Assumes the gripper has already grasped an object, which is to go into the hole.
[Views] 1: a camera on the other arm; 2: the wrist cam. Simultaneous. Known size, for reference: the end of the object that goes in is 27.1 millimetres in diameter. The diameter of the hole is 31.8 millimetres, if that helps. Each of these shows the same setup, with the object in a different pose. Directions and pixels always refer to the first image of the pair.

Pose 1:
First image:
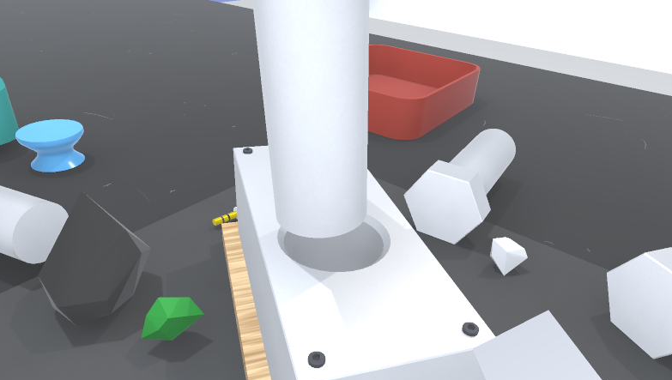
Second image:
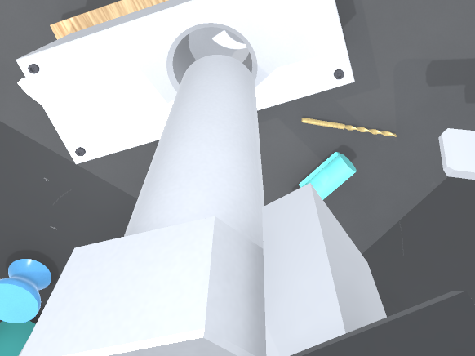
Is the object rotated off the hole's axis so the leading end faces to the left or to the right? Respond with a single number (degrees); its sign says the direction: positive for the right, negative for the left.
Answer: +5

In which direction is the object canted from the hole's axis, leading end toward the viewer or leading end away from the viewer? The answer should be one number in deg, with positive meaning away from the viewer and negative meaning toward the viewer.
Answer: +1

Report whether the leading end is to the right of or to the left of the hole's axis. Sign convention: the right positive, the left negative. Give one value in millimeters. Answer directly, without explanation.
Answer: -4

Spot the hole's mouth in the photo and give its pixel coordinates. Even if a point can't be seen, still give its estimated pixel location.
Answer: (334, 235)

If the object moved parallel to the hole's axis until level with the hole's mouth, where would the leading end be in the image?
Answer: (319, 241)

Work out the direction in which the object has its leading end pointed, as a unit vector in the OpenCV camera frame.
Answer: [0.03, 0.84, 0.54]

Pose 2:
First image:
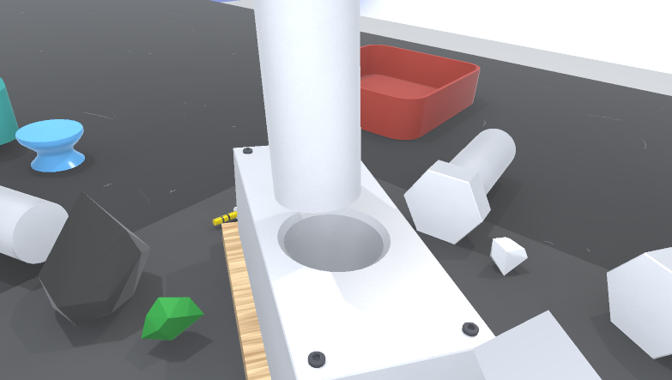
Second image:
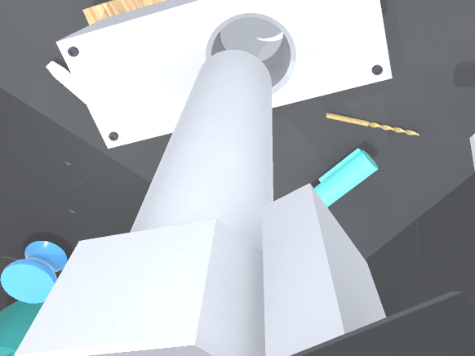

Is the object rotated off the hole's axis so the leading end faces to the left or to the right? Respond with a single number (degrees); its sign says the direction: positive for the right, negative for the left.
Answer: +5

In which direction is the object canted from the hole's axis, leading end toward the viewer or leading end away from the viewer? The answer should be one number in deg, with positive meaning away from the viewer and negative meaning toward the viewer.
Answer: -2

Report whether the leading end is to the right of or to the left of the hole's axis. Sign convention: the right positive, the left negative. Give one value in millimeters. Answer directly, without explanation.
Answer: -6

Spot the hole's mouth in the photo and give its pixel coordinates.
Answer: (334, 235)

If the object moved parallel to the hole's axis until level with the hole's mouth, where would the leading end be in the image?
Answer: (316, 225)

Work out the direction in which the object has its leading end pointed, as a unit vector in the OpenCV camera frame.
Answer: [0.04, 0.87, 0.49]

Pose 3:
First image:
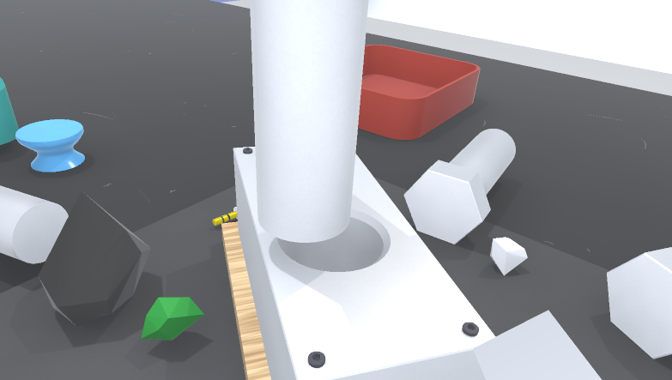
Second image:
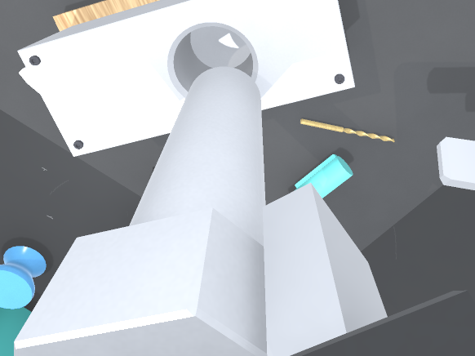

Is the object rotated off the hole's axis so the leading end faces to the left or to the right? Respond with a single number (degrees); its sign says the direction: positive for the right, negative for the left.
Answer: 0

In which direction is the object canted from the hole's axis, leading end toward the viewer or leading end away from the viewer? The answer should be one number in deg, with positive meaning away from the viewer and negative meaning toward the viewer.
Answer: 0

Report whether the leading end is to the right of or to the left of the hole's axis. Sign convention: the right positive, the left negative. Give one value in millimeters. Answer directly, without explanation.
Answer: -9

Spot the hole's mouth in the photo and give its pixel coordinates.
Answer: (334, 235)

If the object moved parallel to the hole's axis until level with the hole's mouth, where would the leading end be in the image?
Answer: (303, 244)

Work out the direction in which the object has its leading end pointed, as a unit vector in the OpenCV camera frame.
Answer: [-0.05, 0.85, 0.53]

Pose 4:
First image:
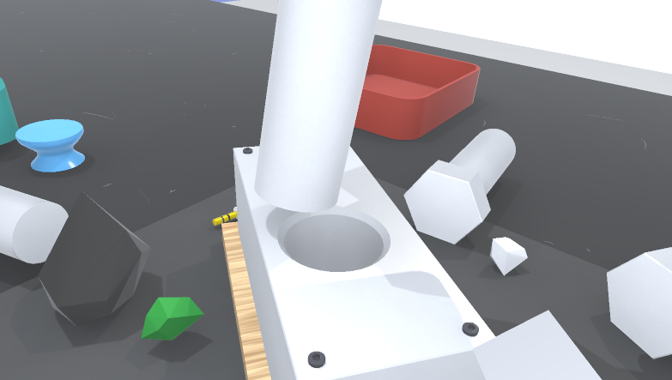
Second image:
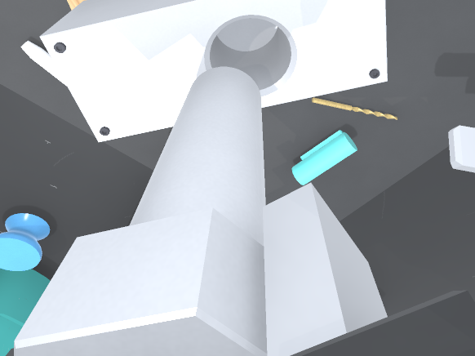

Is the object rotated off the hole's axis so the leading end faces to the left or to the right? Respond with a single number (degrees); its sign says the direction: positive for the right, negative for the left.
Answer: -8

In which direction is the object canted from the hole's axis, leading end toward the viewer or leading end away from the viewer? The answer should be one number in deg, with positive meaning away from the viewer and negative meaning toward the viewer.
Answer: -5

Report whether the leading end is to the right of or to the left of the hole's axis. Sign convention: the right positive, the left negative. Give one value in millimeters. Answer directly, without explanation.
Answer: -13

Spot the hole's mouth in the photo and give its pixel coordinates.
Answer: (334, 235)

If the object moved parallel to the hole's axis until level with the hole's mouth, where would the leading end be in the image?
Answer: (296, 218)

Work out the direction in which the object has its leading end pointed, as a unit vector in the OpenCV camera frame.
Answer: [-0.19, 0.87, 0.44]
